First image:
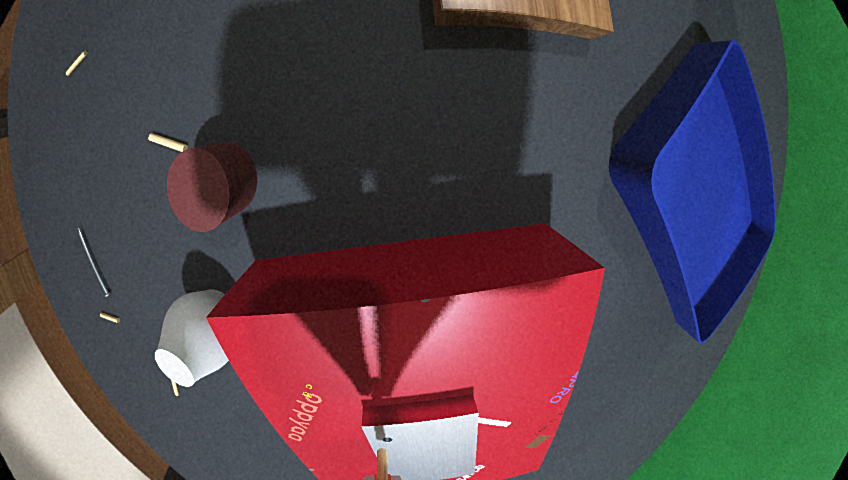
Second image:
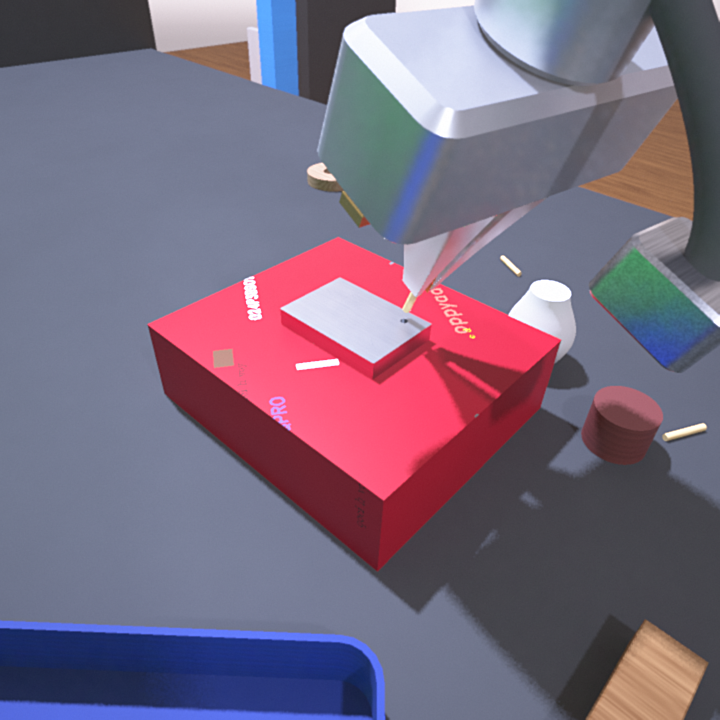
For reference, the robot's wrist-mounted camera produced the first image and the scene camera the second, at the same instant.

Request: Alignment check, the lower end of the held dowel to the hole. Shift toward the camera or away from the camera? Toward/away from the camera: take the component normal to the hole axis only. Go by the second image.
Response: toward
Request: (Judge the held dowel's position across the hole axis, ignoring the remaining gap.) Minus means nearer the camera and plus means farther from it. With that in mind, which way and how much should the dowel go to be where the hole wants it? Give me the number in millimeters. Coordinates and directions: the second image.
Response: -2.8 mm
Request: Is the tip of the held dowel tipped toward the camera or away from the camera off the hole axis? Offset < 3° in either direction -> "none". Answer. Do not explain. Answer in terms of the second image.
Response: away
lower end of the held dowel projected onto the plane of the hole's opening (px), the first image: [381, 441]
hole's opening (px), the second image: [404, 320]
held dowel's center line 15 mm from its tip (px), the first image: [382, 475]
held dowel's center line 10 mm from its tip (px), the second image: [412, 298]
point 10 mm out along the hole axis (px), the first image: [387, 459]
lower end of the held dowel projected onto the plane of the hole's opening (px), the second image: [405, 318]
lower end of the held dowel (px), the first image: [381, 451]
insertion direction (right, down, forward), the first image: [-0.09, -0.37, 0.93]
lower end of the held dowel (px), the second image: [406, 309]
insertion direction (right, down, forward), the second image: [-0.03, 0.78, 0.62]
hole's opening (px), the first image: [387, 439]
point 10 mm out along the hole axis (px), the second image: [405, 305]
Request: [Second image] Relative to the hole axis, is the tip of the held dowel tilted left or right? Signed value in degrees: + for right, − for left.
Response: -15
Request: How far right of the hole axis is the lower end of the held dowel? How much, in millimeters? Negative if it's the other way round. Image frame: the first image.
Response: -2.3
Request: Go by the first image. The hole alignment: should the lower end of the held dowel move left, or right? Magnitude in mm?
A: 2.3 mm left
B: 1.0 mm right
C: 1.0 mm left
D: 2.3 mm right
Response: D
